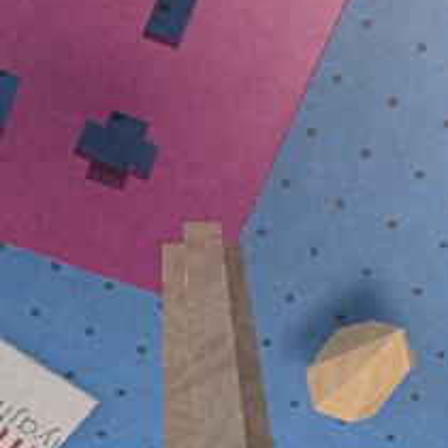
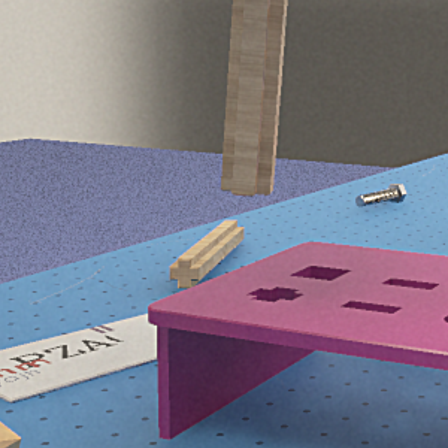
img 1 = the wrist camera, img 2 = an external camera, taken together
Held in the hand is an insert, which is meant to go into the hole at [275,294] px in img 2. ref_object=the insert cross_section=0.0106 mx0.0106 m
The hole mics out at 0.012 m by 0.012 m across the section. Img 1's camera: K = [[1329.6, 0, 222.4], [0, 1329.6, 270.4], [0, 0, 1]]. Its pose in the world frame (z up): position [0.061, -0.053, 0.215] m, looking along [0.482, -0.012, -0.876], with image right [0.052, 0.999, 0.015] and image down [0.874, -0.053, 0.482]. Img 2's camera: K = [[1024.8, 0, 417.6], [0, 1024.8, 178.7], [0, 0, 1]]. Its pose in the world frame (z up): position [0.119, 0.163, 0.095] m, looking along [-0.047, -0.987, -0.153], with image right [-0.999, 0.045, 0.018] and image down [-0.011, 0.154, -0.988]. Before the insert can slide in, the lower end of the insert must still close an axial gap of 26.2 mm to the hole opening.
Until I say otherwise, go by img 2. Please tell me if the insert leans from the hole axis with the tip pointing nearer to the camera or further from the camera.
Further
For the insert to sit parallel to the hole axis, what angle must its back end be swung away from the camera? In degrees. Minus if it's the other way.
2.5
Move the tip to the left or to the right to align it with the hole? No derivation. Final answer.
Right
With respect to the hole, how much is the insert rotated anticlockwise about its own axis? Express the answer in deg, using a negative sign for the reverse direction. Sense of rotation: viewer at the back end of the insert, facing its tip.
21.9
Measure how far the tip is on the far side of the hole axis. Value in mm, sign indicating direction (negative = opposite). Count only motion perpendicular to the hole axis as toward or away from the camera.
-12
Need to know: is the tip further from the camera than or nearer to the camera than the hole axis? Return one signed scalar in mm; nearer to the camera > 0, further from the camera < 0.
12
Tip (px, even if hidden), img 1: (202, 258)
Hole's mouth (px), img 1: (117, 150)
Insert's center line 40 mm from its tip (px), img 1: (214, 408)
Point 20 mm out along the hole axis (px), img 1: (109, 209)
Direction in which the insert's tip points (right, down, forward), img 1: [-0.05, -0.41, 0.91]
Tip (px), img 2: (247, 191)
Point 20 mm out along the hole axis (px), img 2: (275, 209)
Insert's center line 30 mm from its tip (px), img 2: (256, 52)
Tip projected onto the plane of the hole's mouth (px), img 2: (247, 309)
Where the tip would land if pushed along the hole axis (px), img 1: (201, 176)
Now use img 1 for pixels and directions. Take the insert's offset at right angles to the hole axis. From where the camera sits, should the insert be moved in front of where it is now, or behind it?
in front
